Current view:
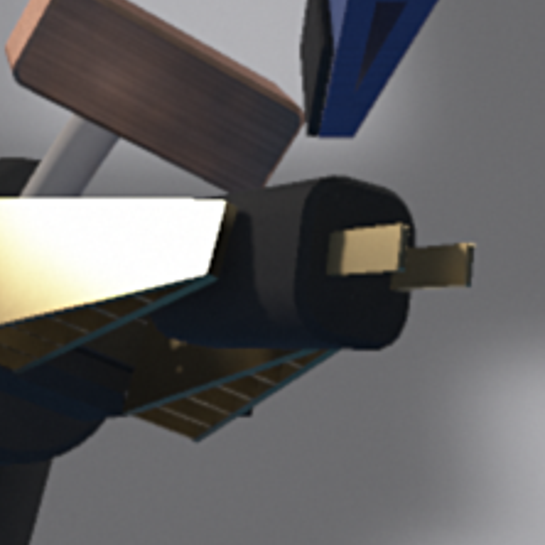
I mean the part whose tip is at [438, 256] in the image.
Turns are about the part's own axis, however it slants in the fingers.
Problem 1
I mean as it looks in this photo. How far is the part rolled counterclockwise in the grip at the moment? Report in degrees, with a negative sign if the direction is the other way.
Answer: 12

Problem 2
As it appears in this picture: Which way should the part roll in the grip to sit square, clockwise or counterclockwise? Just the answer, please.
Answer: clockwise
